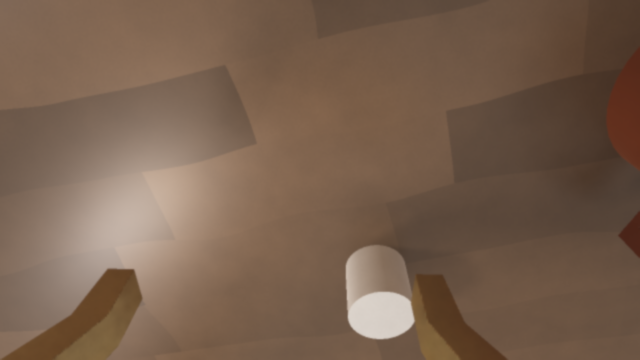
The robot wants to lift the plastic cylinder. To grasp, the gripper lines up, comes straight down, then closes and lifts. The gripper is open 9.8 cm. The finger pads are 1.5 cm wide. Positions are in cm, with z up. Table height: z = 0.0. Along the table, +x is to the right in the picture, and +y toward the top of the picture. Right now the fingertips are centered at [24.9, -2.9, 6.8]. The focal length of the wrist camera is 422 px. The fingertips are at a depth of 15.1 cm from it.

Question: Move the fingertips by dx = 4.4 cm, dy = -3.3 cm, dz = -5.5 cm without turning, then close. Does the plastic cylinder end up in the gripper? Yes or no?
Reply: No

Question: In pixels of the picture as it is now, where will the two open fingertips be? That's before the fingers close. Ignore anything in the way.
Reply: [280, 254] and [473, 258]

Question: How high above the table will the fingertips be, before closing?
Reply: 1.3 cm

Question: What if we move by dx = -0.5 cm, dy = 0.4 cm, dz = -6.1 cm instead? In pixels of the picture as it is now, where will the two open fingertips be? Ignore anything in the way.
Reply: [177, 185] and [382, 189]

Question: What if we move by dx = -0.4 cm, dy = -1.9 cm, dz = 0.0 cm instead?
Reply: [138, 320] and [396, 325]

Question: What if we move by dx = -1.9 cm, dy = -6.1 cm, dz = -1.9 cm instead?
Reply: [142, 350] and [350, 354]

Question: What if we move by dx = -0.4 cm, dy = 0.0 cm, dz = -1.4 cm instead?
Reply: [141, 257] and [395, 262]

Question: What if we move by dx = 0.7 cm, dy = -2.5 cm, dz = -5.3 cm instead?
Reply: [204, 245] and [402, 248]

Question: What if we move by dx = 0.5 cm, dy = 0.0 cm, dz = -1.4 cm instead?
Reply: [166, 258] and [420, 262]

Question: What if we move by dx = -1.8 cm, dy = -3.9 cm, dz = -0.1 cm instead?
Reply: [117, 352] and [357, 357]
